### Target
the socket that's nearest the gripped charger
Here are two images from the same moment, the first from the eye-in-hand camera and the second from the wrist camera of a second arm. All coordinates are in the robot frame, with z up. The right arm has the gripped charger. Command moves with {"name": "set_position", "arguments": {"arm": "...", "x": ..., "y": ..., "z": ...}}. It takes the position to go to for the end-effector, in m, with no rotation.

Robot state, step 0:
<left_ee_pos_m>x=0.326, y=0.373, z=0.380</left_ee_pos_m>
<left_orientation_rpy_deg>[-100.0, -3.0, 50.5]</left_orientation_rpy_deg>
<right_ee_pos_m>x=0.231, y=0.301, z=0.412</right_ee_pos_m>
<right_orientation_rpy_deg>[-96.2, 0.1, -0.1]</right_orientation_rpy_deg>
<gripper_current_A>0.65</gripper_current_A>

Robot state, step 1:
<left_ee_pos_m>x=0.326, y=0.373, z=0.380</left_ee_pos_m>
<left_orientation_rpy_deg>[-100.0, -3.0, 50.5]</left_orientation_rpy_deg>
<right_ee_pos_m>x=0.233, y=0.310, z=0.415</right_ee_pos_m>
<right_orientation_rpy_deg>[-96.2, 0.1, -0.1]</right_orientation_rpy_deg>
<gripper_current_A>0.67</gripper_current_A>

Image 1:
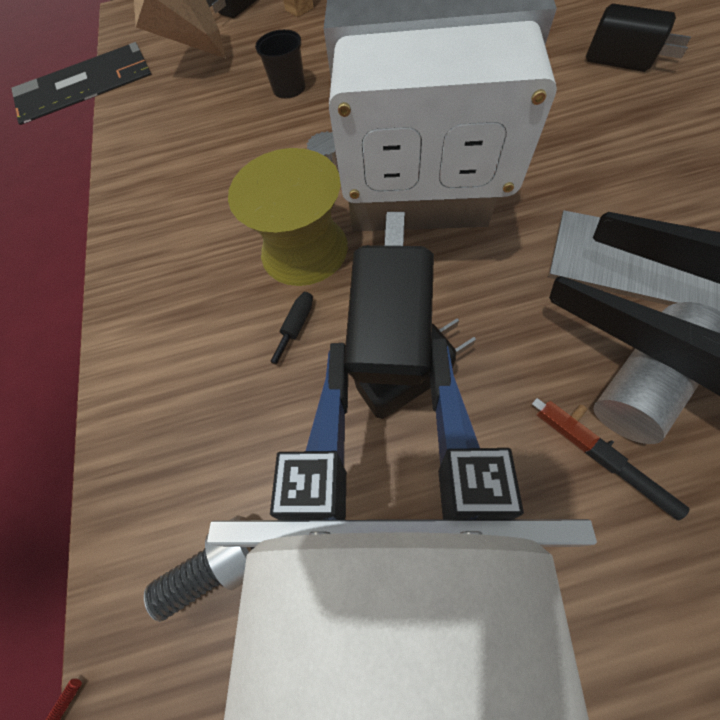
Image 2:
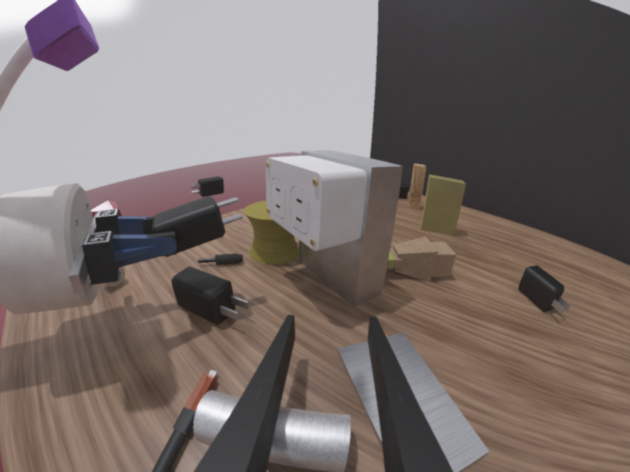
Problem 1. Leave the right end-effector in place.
{"name": "set_position", "arguments": {"arm": "right", "x": 0.233, "y": 0.310, "z": 0.415}}
